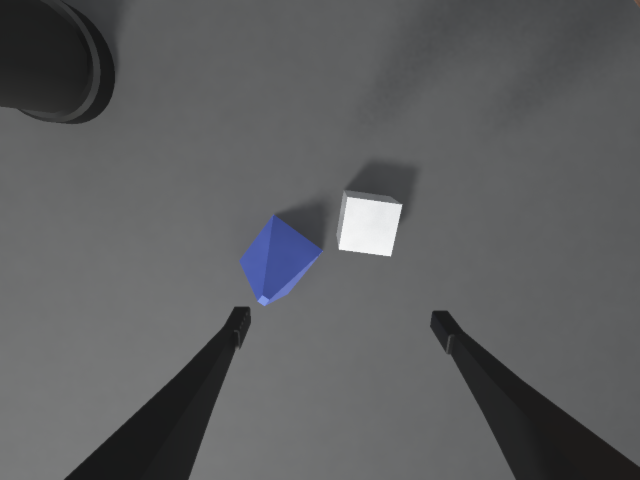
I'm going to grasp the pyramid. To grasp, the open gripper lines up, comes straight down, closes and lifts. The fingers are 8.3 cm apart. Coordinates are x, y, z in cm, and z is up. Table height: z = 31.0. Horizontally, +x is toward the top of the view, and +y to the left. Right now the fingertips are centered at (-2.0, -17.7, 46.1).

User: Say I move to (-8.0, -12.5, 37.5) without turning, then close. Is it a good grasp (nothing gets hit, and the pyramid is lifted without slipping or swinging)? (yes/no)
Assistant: no
